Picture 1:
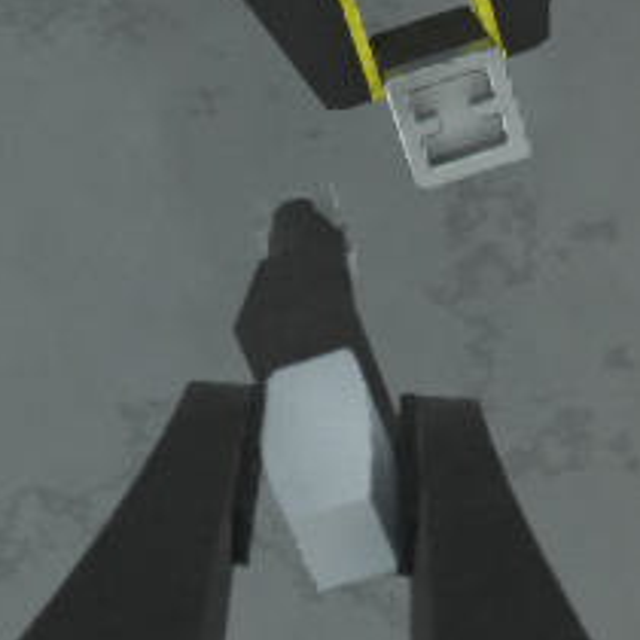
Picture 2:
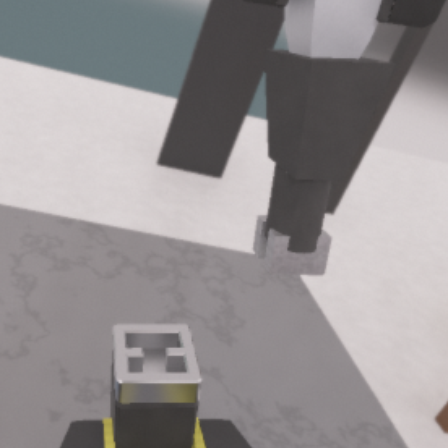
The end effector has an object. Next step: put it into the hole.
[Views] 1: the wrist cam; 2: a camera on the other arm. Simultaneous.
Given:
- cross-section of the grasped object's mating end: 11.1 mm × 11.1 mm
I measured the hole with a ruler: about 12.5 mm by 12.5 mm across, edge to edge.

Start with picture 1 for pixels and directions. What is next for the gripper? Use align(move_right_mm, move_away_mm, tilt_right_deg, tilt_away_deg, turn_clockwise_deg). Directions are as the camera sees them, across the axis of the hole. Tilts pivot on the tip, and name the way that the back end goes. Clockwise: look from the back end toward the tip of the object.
align(25.6, -0.7, 1, -9, 1)
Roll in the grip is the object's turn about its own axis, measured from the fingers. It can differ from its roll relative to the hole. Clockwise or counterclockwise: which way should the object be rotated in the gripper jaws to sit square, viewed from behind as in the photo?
Clockwise
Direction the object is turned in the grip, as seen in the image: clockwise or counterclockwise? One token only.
counterclockwise
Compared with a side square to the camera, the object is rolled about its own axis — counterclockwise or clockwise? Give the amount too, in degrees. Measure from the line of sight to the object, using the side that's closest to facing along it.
counterclockwise, 13°
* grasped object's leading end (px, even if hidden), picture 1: (303, 222)
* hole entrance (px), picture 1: (459, 119)
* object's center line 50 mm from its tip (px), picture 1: (330, 436)
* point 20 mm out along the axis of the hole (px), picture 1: (478, 157)
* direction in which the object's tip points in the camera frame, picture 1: [-0.09, -0.55, 0.83]
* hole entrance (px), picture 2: (155, 350)
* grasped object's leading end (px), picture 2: (286, 263)
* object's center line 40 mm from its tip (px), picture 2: (321, 64)
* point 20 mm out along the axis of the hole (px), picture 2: (161, 279)
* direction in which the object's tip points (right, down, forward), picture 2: [-0.03, 0.94, 0.34]
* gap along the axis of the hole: 24 mm
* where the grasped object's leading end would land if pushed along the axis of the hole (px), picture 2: (267, 350)
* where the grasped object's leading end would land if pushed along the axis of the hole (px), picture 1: (298, 171)
